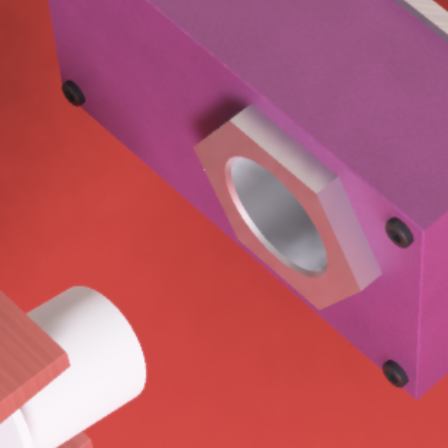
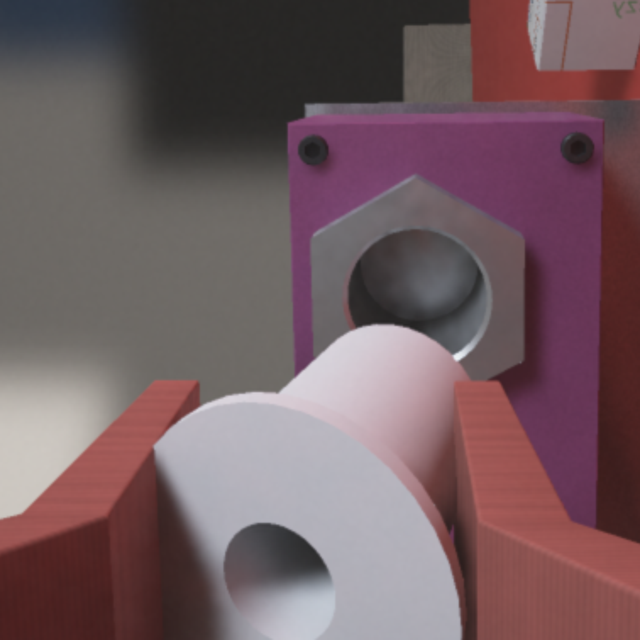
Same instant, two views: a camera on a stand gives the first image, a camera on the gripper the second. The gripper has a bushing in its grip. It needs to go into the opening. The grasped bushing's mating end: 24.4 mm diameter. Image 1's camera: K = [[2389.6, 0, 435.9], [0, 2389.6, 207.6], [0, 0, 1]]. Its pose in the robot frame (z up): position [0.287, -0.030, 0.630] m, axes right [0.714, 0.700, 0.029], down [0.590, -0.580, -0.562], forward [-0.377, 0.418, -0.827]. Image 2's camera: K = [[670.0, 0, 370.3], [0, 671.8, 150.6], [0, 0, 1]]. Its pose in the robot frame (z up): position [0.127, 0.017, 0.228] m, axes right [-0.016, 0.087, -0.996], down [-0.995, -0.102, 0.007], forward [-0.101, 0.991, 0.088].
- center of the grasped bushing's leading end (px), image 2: [392, 413]
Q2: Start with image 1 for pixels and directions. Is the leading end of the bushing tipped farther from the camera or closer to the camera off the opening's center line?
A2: farther
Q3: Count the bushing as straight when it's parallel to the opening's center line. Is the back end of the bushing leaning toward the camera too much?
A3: Yes
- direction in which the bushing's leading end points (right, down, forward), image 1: [0.66, -0.42, 0.62]
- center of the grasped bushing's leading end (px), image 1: [102, 342]
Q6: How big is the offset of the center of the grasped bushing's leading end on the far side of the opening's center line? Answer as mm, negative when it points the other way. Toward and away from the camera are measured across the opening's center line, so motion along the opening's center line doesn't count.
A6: -1.6
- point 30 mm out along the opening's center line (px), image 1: [164, 306]
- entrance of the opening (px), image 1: [275, 217]
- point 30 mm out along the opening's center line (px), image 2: [412, 361]
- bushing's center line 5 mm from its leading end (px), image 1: [82, 354]
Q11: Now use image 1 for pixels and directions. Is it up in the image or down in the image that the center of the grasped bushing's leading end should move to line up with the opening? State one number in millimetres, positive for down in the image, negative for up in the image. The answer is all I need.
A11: 2.0
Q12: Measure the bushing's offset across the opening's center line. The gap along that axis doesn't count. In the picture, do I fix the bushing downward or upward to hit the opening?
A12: Fix it downward in the picture.
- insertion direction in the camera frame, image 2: [0.09, -0.10, 0.99]
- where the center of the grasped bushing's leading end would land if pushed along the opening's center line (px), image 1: [271, 208]
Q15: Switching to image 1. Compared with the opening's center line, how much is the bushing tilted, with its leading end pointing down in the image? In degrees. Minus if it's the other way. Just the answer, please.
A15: 6.3
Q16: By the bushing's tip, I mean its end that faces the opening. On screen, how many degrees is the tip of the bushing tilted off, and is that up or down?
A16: 6.3°, down
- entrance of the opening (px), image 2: [416, 299]
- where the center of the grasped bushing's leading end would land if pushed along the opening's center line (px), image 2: [405, 304]
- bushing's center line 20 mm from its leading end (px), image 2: [334, 499]
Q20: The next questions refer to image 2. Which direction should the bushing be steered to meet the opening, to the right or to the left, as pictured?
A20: It should be steered to the right.
